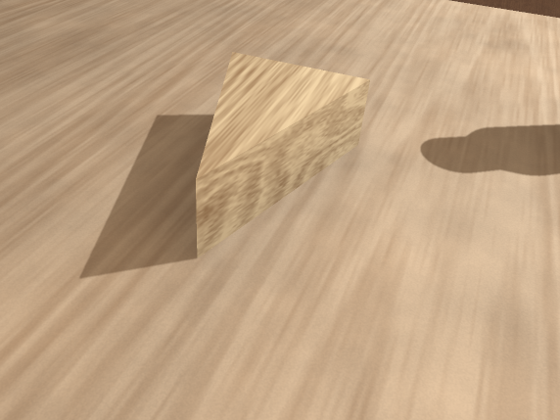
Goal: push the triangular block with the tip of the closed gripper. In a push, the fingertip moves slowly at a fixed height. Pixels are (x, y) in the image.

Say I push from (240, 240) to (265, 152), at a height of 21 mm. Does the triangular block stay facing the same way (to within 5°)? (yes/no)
no
